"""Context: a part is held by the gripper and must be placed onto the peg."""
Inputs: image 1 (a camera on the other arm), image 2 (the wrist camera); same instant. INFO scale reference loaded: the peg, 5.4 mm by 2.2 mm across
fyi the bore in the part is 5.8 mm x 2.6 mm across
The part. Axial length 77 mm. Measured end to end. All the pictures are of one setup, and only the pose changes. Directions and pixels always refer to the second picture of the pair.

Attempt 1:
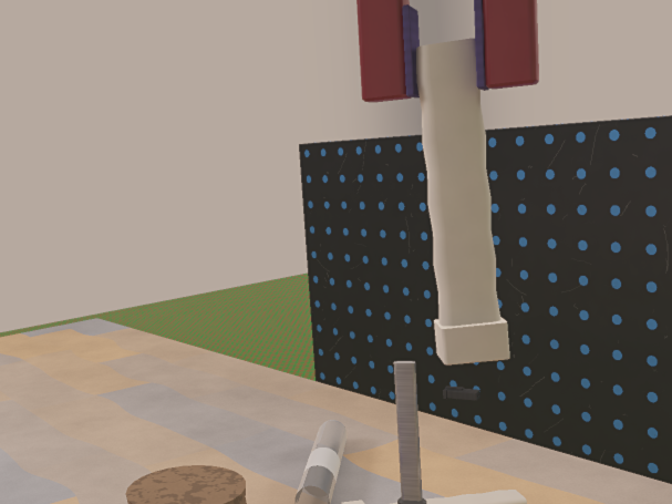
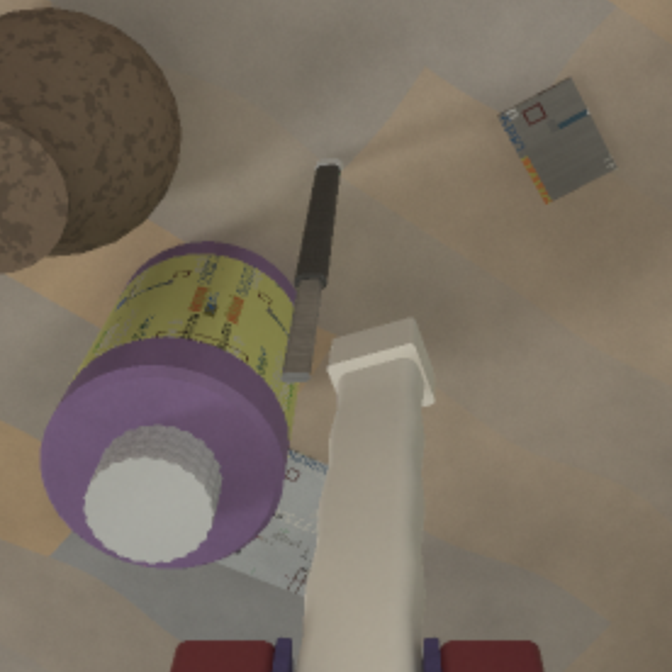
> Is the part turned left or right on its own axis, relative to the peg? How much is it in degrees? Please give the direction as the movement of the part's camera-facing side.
Left, 14.6 degrees
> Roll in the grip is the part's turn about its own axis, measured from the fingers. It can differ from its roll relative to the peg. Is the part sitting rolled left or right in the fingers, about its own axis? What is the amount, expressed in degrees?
Left, 18.6 degrees
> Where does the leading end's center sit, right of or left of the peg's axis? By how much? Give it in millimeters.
Right, 15 mm
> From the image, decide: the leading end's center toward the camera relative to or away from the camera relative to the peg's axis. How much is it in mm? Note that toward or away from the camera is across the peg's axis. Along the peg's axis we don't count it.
Toward, 6 mm
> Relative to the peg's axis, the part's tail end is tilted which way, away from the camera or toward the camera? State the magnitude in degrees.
Toward, 0.3 degrees
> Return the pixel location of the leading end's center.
(383, 356)

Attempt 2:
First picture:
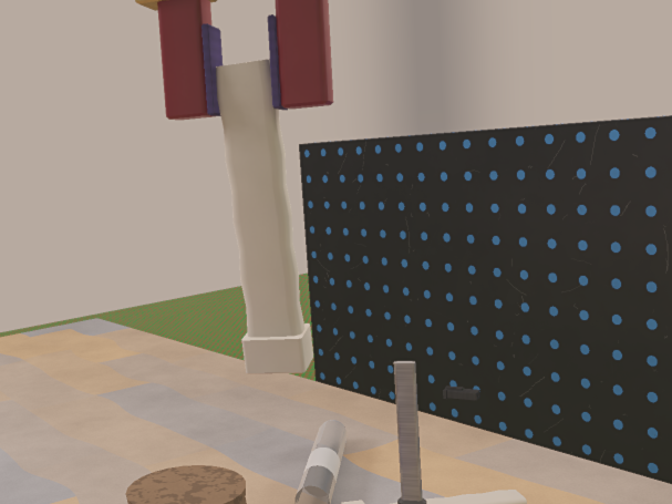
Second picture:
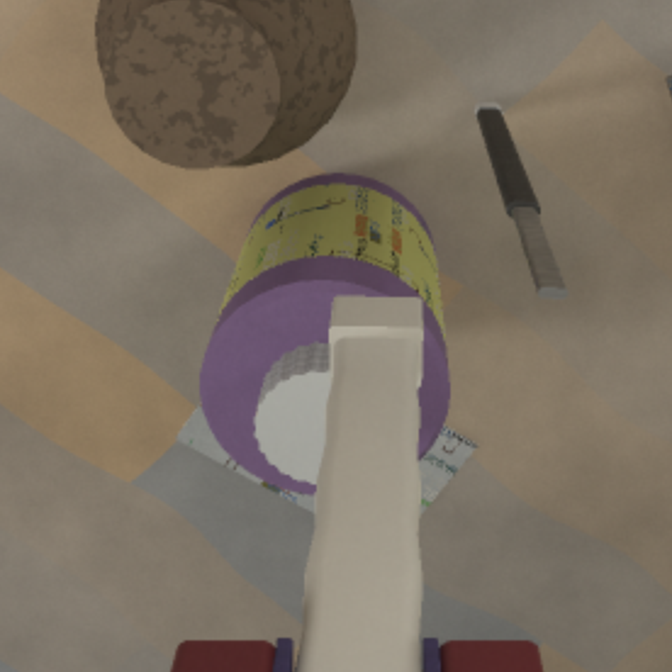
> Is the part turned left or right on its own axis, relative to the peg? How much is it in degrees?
Left, 2.0 degrees
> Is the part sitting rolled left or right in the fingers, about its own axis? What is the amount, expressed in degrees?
Right, 0.5 degrees
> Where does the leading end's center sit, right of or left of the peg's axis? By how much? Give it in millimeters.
Left, 31 mm
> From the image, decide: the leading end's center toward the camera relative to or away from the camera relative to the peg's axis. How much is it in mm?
Away, 1 mm
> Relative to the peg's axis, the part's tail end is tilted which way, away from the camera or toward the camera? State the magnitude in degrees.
Away, 4.8 degrees
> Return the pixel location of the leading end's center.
(377, 325)

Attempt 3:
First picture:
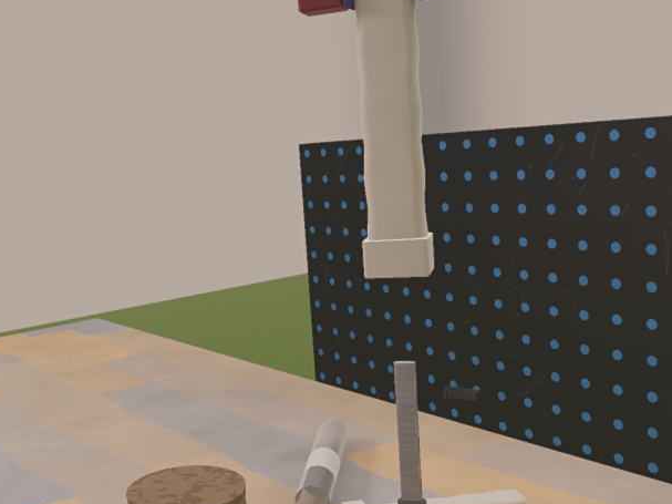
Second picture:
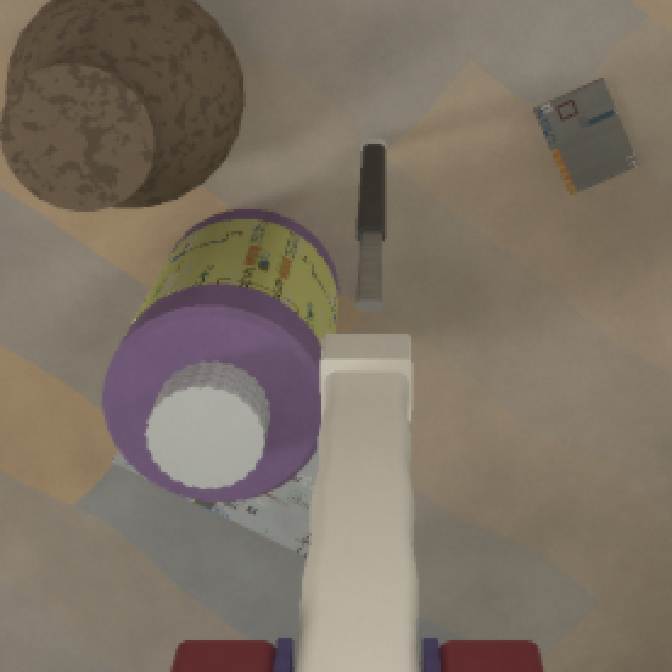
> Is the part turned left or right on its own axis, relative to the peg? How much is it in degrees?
0.0 degrees
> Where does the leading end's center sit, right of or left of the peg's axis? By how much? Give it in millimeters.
0 mm
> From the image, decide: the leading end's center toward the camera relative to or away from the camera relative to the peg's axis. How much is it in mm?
0 mm
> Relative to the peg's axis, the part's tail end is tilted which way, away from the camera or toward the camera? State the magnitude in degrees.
0.0 degrees
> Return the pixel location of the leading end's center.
(367, 363)

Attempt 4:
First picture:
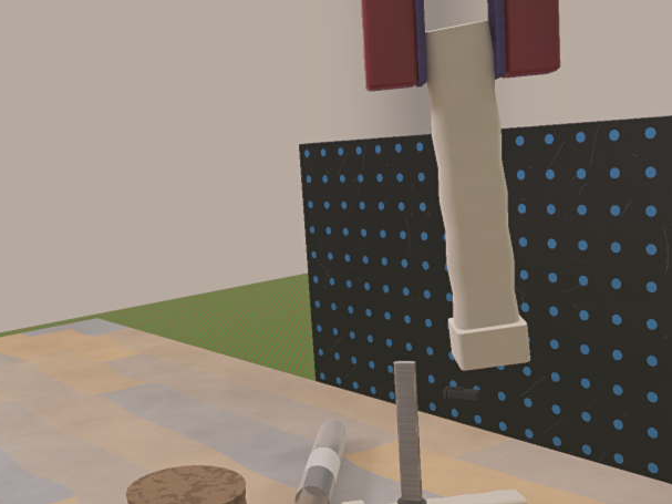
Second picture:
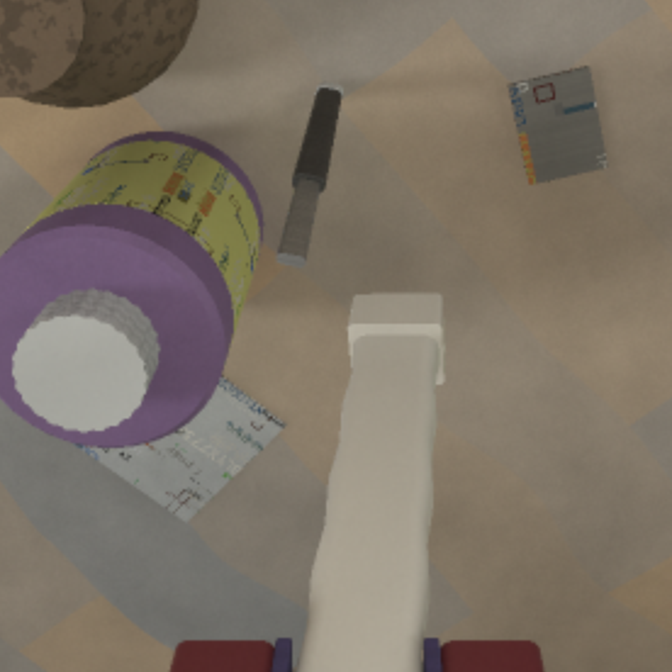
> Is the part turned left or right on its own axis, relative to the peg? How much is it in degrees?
Left, 14.8 degrees
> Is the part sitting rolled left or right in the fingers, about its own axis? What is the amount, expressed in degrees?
Left, 3.7 degrees
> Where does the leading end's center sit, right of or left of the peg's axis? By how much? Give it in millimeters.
Right, 20 mm
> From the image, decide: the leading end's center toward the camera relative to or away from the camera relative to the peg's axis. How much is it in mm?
Away, 9 mm
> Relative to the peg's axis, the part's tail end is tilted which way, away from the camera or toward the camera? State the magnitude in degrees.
Away, 6.2 degrees
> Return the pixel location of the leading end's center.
(399, 322)
